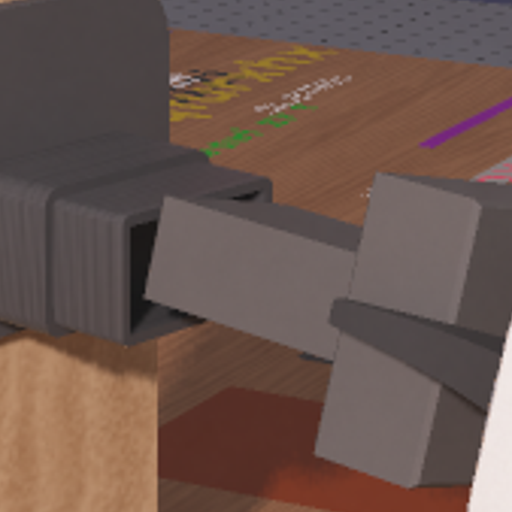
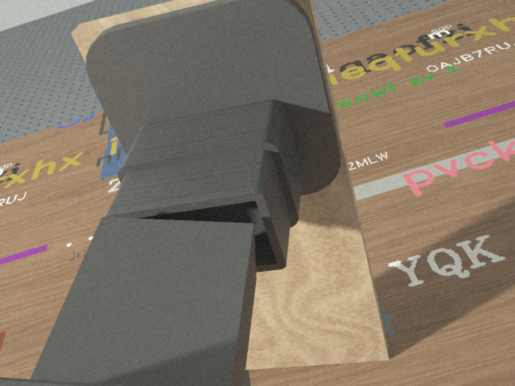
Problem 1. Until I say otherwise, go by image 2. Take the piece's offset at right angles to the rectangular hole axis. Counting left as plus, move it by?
-3 mm
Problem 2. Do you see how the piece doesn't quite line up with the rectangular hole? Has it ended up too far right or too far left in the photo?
It's ended up too far left.
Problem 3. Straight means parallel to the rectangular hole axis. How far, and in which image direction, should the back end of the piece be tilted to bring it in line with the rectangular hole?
1.6° to the left
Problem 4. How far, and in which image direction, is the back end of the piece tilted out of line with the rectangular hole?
1.6° to the right
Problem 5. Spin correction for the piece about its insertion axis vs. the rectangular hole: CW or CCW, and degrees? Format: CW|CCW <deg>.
CCW 14.0
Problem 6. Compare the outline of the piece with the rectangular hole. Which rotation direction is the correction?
Counterclockwise
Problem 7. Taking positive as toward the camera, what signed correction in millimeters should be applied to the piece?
-2 mm
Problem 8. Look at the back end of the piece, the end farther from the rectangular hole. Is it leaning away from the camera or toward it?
Away
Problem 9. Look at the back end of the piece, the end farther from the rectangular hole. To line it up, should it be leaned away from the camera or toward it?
Toward it
